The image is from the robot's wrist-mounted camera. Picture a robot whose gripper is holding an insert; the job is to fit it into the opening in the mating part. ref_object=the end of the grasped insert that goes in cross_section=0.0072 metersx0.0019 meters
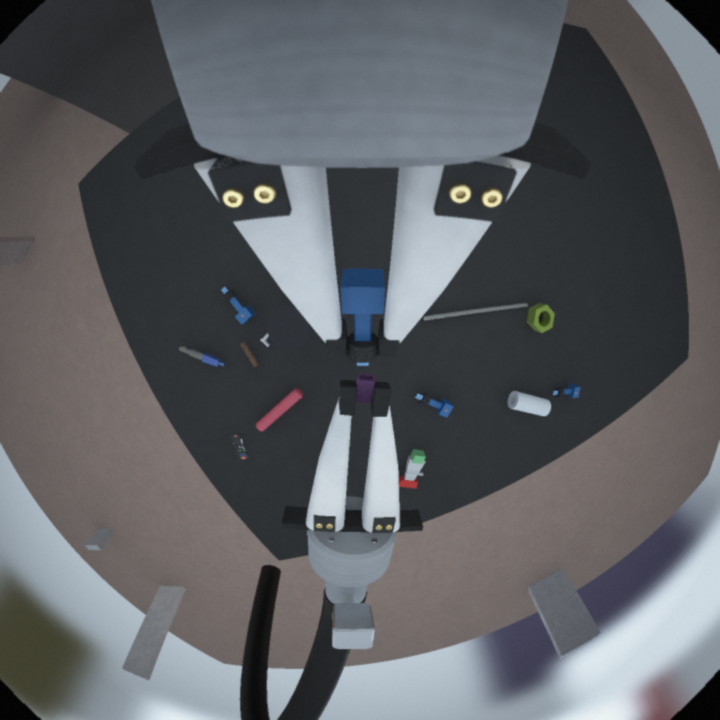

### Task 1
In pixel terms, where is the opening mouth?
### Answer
(366, 377)
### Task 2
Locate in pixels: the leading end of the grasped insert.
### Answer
(362, 364)
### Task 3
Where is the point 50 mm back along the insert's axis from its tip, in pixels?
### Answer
(362, 291)
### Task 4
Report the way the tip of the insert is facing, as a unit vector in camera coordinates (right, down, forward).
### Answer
[0.01, 0.72, 0.70]
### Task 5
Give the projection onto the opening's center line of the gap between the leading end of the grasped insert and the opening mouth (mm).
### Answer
12.0 mm
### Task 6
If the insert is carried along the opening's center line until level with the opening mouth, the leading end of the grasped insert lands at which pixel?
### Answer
(360, 377)
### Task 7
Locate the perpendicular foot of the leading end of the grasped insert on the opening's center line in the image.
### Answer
(368, 364)
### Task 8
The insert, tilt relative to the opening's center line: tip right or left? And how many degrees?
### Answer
Right, 5°
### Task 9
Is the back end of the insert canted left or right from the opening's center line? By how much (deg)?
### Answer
Left, 5°
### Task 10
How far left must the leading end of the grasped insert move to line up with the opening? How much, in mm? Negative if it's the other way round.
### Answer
-3.4
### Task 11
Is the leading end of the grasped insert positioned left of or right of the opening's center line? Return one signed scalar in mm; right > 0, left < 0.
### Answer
-3.4
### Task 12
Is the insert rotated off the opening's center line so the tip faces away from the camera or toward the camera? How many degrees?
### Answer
Toward, 2°
